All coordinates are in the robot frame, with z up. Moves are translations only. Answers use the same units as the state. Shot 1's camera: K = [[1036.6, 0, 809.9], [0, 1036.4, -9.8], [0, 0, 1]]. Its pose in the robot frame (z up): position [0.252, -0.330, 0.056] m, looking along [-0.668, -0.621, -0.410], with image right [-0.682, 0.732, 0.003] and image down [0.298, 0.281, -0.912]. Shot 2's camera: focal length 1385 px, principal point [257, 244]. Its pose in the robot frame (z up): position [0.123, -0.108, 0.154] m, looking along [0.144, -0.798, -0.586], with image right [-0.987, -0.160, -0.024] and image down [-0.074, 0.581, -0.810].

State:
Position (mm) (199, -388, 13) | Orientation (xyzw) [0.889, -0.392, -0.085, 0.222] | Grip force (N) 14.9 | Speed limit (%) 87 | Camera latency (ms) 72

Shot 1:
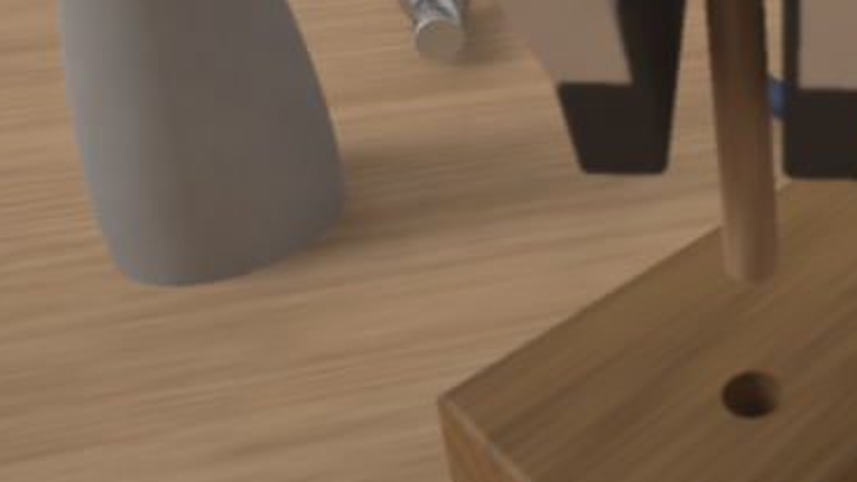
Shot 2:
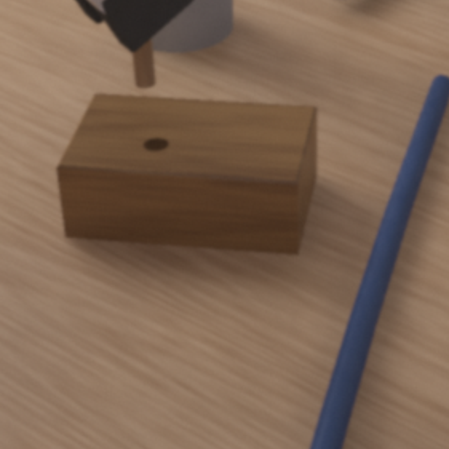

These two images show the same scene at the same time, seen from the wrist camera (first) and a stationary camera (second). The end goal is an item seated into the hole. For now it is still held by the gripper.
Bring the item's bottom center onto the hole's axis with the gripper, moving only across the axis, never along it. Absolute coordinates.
(198, -390, 13)
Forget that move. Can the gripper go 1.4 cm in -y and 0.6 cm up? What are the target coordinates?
(199, -402, 19)
